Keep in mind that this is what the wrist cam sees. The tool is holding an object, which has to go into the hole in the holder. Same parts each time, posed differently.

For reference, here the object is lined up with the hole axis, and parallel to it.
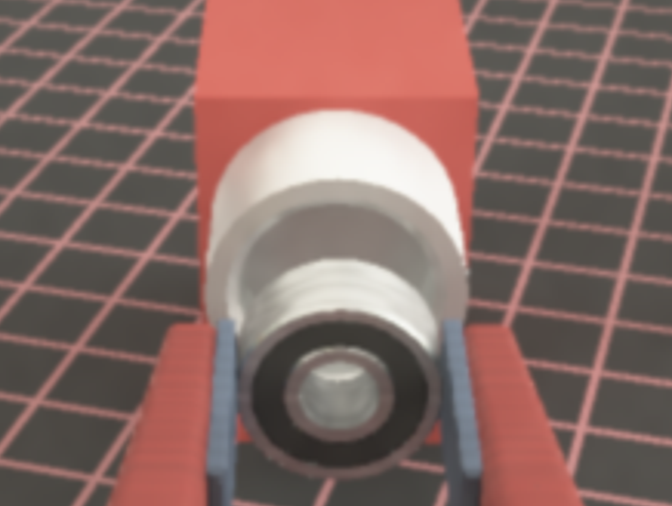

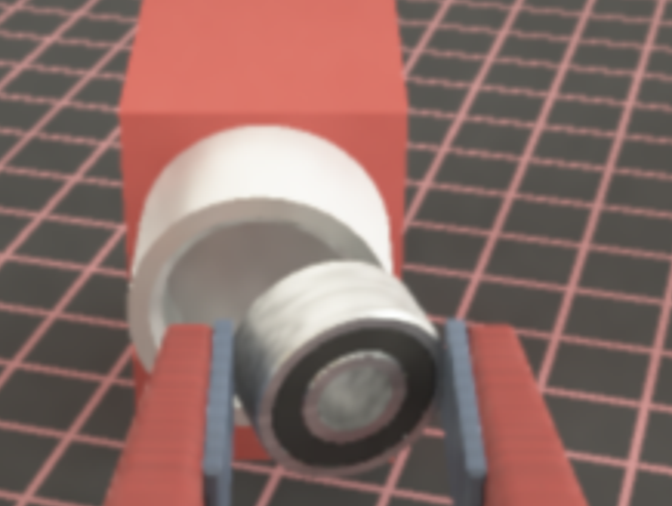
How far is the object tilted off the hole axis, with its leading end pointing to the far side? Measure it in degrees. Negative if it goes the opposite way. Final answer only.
-6
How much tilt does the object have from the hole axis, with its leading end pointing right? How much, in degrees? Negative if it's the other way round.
-20
